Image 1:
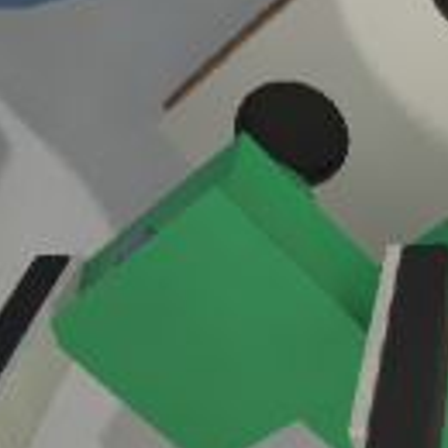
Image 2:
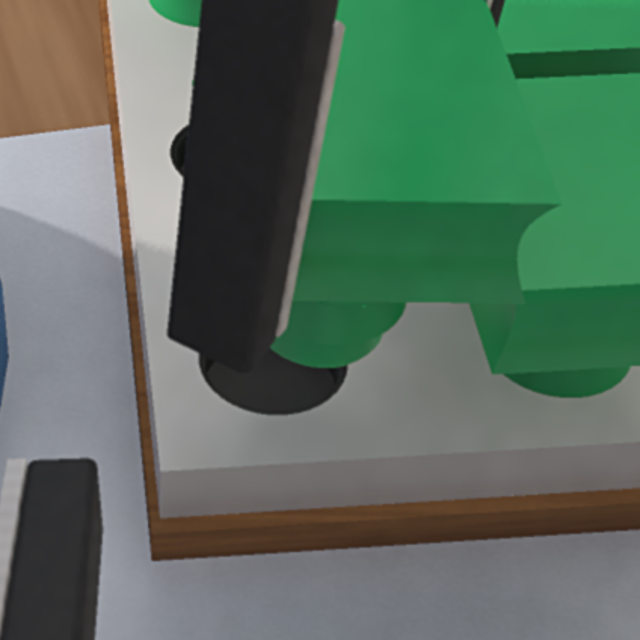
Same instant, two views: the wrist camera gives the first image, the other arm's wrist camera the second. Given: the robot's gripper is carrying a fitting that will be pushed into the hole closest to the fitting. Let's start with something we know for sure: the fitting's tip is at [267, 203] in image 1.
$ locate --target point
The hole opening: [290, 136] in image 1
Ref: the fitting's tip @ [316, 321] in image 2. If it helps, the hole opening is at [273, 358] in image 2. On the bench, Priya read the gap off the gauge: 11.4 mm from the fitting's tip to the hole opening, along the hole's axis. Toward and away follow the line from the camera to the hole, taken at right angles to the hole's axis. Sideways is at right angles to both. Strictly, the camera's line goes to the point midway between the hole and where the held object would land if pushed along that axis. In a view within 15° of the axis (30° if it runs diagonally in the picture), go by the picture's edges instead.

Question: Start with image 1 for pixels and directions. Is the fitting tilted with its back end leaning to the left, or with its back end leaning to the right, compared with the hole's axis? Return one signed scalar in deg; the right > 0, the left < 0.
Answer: 4

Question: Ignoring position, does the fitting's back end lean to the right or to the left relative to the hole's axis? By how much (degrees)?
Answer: 4° right

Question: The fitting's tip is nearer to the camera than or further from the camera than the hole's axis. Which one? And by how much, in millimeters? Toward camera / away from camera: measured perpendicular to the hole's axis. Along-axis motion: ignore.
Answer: 5.8 mm further

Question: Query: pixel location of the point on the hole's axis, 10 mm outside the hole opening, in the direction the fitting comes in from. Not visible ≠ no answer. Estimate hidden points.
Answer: [273, 164]

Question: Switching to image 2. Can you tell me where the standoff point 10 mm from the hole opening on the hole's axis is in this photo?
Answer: [278, 302]

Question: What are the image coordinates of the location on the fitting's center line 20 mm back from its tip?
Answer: [345, 191]

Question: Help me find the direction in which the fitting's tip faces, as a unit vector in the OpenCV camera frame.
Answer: [-0.06, 0.66, 0.75]

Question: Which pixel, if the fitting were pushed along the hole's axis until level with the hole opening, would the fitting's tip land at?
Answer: [308, 385]

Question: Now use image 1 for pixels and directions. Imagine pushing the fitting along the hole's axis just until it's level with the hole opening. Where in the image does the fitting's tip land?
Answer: [286, 169]

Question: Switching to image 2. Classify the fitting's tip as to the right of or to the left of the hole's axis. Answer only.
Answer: right
